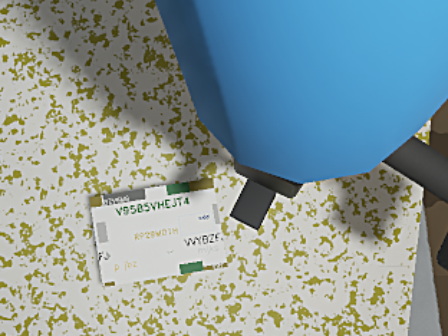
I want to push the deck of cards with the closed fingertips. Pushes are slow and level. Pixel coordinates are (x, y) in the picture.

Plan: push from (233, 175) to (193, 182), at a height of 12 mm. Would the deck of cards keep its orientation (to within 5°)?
No
